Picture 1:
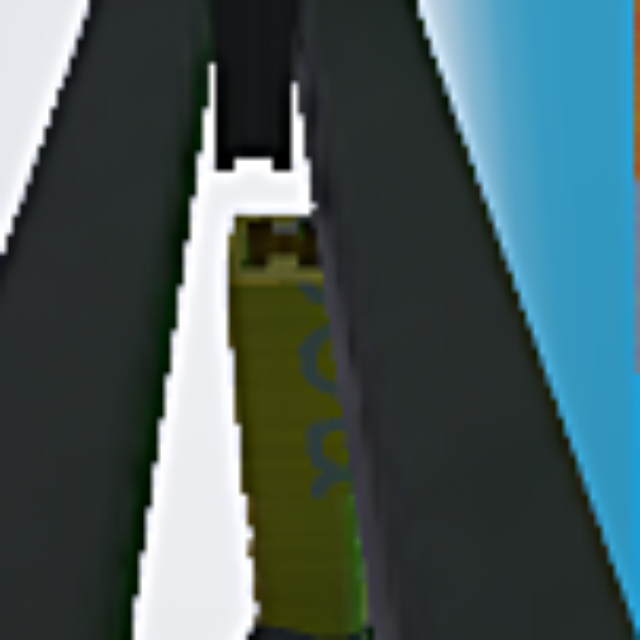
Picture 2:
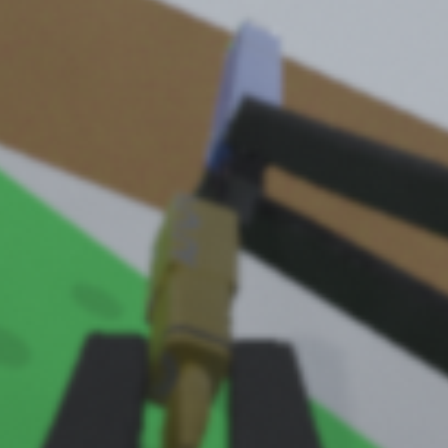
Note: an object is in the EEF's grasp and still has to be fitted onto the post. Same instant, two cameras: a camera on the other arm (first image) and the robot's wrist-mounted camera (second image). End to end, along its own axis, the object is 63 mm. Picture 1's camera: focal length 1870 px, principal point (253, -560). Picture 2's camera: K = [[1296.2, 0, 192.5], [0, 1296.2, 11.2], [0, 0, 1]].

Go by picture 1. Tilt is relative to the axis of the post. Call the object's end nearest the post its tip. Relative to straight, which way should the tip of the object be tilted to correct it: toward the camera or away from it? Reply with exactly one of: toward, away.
toward
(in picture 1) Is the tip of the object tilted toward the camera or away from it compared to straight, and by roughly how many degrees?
Away from the camera, 5°
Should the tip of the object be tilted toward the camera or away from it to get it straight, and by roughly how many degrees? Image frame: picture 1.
Toward the camera, 5°
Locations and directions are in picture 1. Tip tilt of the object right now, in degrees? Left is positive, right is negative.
+4°
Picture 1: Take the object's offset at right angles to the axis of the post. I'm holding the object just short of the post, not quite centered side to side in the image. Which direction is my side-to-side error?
Rightward.
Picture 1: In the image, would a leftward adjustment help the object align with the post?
Yes
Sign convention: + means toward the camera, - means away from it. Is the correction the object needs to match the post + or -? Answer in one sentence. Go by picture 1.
The correction is +.
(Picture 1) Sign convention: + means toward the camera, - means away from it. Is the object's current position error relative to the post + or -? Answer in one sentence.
The error is -.
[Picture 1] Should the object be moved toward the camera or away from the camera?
toward the camera
